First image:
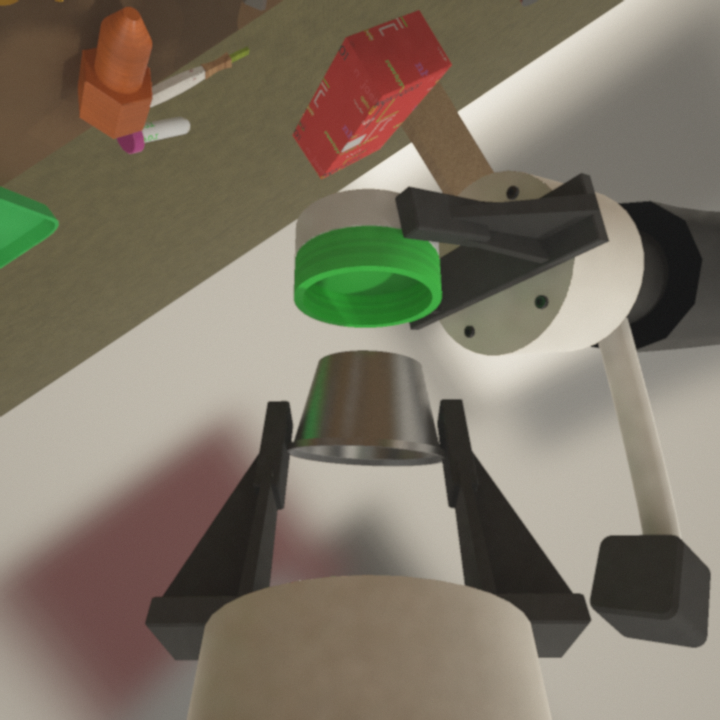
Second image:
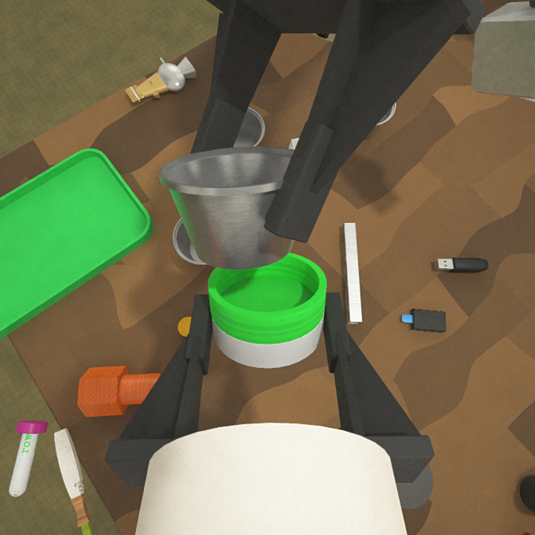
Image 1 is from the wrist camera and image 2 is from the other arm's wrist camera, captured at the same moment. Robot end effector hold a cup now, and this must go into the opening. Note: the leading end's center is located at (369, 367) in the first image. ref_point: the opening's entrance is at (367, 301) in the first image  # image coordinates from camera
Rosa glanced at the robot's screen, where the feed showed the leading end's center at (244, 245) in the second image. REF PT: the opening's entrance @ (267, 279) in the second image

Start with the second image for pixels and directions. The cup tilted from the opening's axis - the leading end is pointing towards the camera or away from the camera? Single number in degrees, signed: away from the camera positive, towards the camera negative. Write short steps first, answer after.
Leading end at (244, 245)
20 mm back along its center line: (239, 188)
If it were straight, that would be at (241, 189)
The difference has a component of 1.0 px away from the camera
At about 1.15 px/mm, that's 1.0 / 1.15 = 0.9 mm
Its back end leans asin(0.9 / 20) = 3° that way, so its leading end points towards the camera
So: -3

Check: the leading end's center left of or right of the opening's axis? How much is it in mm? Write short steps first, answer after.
Leading end at (244, 245), opening at (267, 279)
Gap along the axis ≈ 17.8 mm
Pushed straight in, it lands at (246, 289)
Its miss has a component of 21.0 px left
Scale that way ≈ 2.71 px/mm
Offset = 21.0 / 2.71 = 7.7 mm
So: 7.7 mm left

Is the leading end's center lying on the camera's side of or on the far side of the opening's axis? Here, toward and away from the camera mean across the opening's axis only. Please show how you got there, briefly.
The second image: leading end at (244, 245), opening at (267, 279)
The first image: leading end at (369, 367), opening at (367, 301)
Let g be the gap along the axis, d the offset away from the second image's camera, and s the offset to the right in the second image
s ≈ -7.8 mm
In the second image it looks 11.4 mm out along the axis: 0.83 g + 0.56 d + 0.02 s = 11.4
In the first image it looks 20.2 mm out along the axis: 0.91 g - 0.23 d - 0.34 s = 20.2
Solving: g = 17.8 mm, d = -5.8 mm
So: Camera's side
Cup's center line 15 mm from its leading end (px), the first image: (367, 414)
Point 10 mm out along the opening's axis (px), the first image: (367, 332)
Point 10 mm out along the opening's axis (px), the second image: (266, 256)
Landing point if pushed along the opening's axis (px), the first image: (369, 313)
